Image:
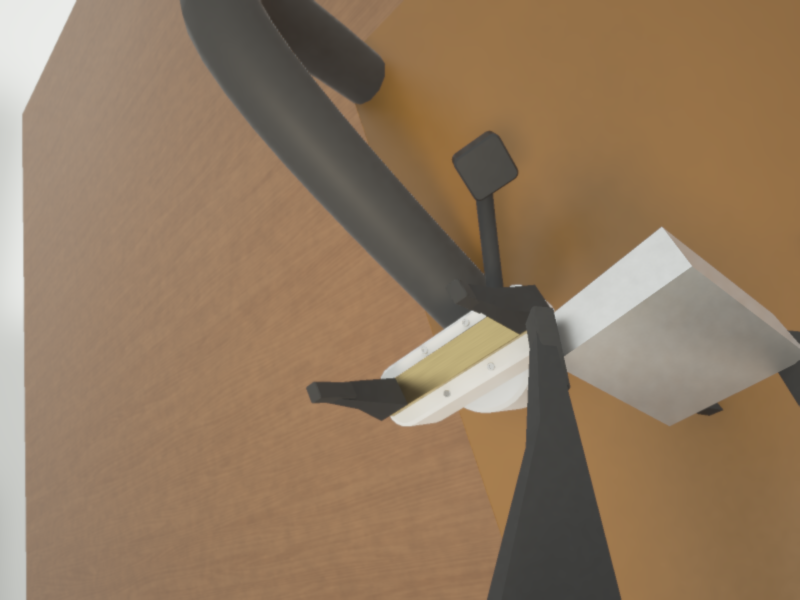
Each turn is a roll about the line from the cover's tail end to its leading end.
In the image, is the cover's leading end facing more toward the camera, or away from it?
away
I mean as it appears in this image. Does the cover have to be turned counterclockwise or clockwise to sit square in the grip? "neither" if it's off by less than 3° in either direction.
counterclockwise
